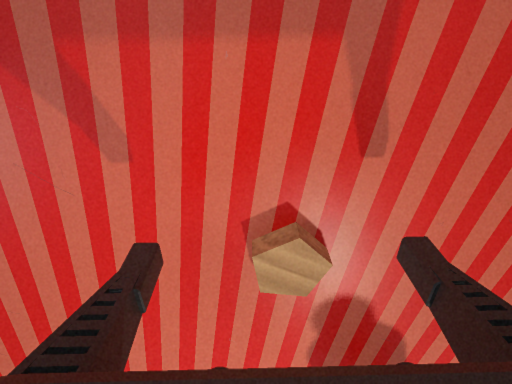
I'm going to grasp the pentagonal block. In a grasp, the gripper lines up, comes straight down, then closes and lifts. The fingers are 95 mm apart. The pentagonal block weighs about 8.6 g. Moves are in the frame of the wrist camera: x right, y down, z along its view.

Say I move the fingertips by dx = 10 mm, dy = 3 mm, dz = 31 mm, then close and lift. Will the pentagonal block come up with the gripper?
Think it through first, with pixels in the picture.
Open fingertips: [201, 246] and [387, 242]
Their height above the table: 6 mm
Way in: clear.
The fingers overlap it by 7 mm from their tips.
Width at the pads: 35 mm
Once gripped, the pads press on it about 20° from head-on.
Weight: about 8.6 g
Center of mass: [288, 262], 12 mm horizontally from the middle of where it's gripped
The pads can hold that.
Answer: Yes

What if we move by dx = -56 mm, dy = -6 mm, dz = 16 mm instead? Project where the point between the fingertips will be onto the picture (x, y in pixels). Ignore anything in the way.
[156, 230]

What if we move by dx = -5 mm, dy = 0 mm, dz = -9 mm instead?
[268, 254]
